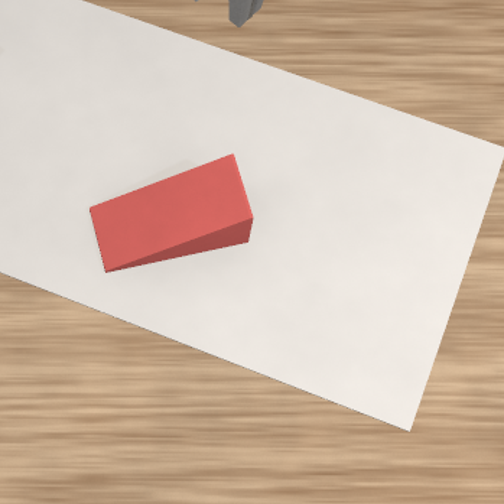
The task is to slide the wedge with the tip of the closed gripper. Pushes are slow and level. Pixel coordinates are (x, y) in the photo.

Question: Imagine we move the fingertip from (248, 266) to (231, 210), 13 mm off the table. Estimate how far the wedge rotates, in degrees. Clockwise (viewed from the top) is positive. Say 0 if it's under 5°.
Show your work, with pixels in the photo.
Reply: In the photo, it goes mostly up.
The center of mass is at (189, 213).
The push's line passes right of the center of mass.
Pushing up, right of the center of mass, turns it counterclockwise.
Answer: -24
